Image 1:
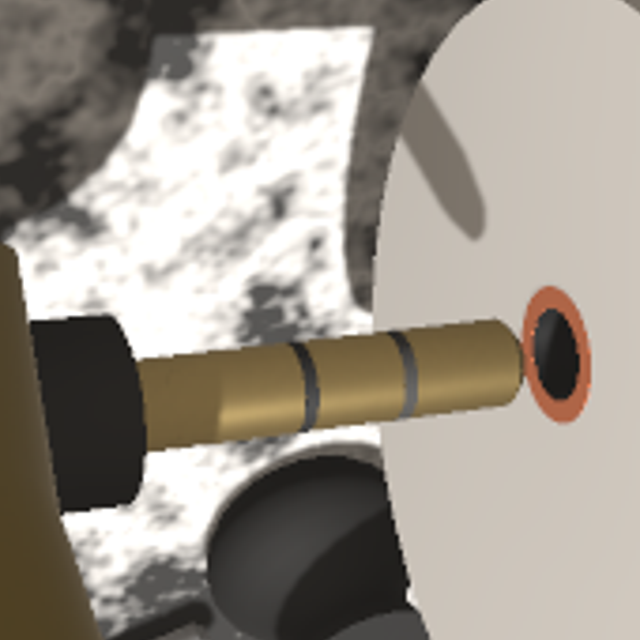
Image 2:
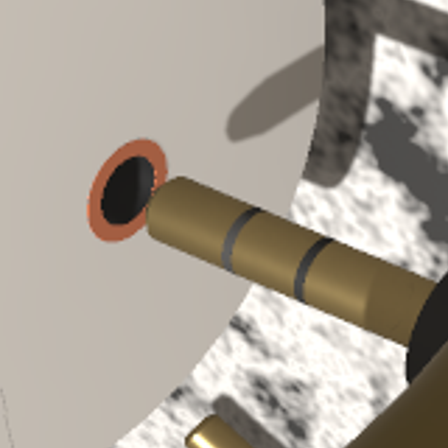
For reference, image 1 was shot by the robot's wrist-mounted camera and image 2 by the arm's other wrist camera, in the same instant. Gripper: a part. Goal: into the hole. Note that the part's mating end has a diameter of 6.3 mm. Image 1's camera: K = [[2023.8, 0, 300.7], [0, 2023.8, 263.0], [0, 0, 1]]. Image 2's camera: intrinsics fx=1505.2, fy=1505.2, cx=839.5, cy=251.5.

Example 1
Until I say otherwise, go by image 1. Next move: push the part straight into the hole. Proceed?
Yes. It's lined up and straight, so push it straight in.
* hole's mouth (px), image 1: (555, 354)
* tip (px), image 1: (510, 361)
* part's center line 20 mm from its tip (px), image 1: (253, 392)
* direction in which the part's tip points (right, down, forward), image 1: [0.92, -0.09, 0.39]
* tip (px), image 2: (162, 205)
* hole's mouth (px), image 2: (128, 190)
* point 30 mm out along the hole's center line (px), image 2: (411, 306)
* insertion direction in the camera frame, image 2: [-0.92, -0.35, 0.18]
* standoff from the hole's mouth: 3.8 mm
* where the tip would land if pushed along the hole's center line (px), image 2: (127, 190)
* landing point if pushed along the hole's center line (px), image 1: (556, 355)
